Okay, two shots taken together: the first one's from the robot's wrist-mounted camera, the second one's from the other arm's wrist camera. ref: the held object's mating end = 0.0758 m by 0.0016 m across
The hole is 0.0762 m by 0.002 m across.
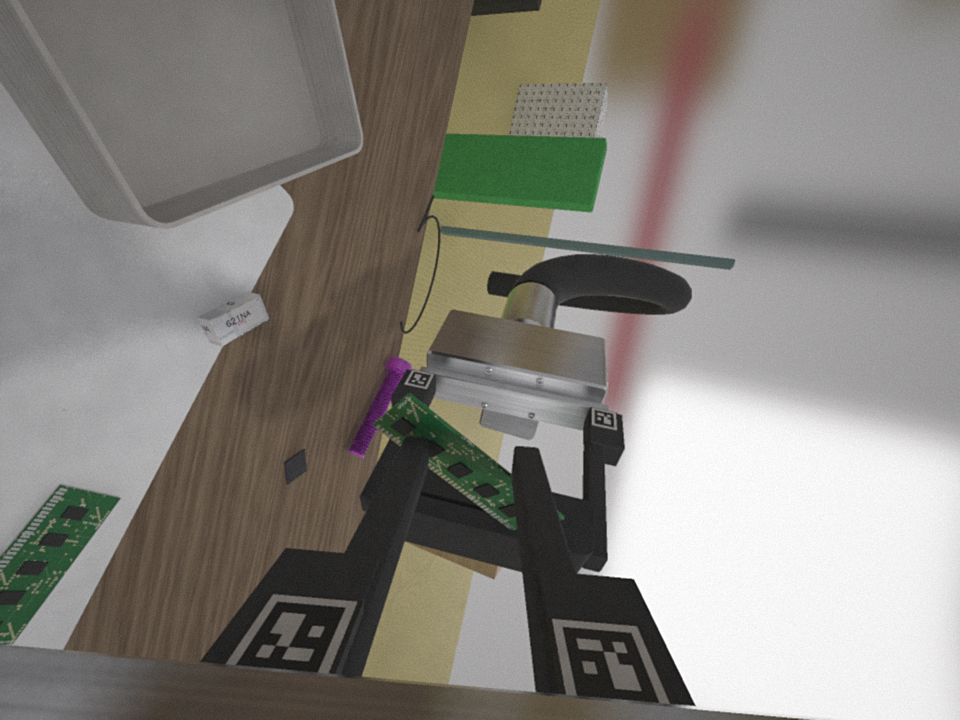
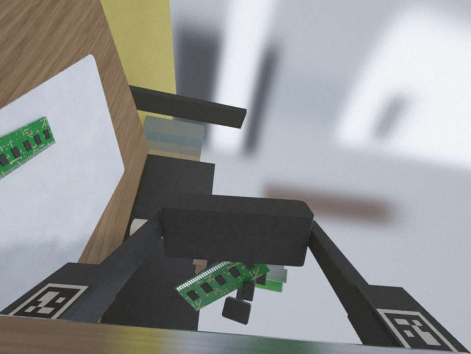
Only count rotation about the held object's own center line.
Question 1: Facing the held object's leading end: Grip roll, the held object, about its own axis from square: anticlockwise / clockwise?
anticlockwise
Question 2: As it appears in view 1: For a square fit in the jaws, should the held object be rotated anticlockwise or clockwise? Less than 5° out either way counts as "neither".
anticlockwise
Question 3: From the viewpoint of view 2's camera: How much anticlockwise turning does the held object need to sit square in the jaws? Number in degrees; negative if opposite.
-21
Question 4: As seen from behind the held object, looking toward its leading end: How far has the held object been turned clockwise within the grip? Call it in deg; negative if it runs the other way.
21
